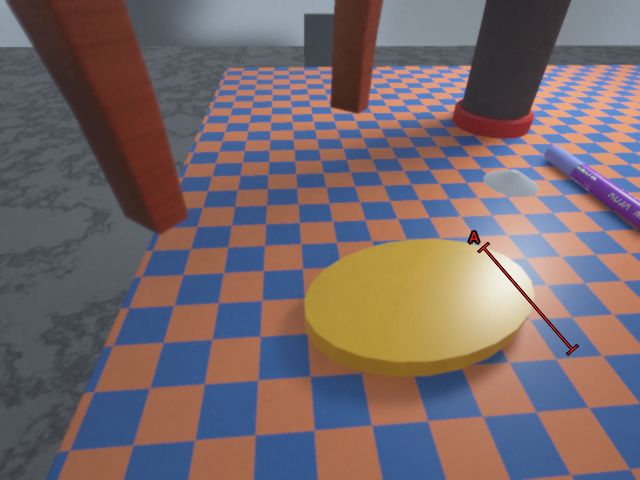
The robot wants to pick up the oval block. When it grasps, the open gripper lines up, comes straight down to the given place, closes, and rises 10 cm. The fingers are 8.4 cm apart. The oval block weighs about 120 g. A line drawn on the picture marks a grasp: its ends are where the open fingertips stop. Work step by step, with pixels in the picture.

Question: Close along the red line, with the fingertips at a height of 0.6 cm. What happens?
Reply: Open fingertips: (483, 247) and (572, 349)
Way in: clear.
The fingers overlap it by 0.7 cm from their tips.
They meet a corner or a slope.
That's too steep for friction to hold.
Answer: It slips out as the fingers close.
